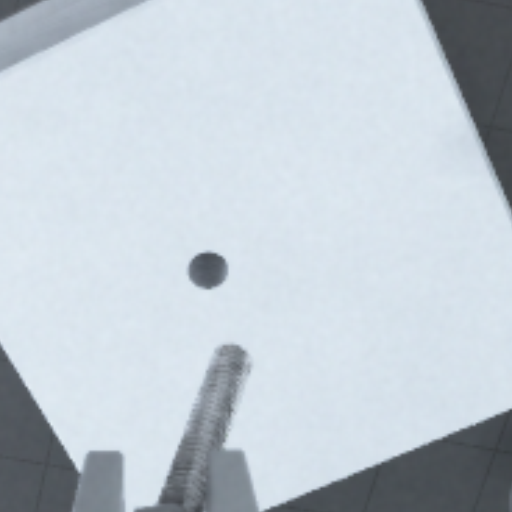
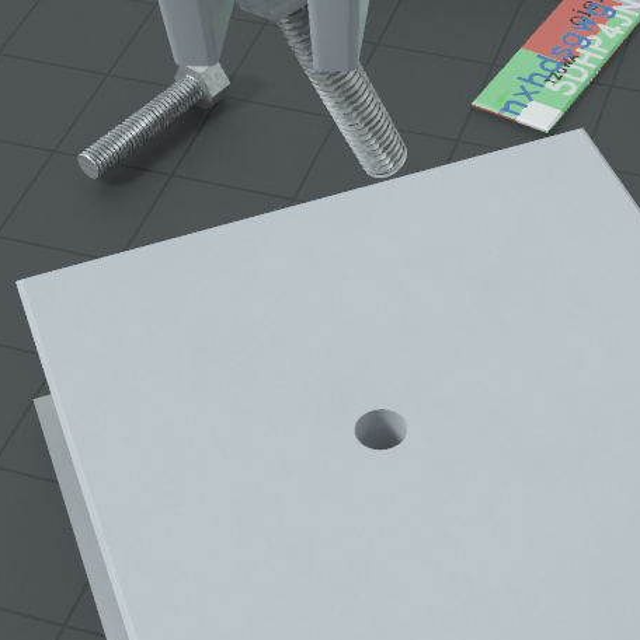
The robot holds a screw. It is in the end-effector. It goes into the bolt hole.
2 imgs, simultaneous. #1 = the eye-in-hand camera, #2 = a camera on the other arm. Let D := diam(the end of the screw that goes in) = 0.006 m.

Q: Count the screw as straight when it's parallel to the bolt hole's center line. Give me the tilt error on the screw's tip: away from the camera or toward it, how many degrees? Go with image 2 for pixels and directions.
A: Away from the camera, 9°
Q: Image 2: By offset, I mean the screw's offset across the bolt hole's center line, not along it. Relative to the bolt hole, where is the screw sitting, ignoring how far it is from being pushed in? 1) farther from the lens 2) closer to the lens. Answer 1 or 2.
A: 1
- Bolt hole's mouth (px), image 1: (208,270)
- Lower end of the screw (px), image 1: (232,357)
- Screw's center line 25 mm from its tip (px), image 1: (185,495)
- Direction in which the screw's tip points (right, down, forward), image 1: [0.29, -0.47, 0.84]
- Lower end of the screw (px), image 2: (385,159)
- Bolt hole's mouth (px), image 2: (381,429)
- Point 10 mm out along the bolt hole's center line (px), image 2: (378,382)
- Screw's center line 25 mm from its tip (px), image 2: (305,20)
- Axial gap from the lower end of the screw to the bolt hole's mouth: 42.5 mm
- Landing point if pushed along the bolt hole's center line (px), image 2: (397,387)
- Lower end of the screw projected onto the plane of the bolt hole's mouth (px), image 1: (217,231)
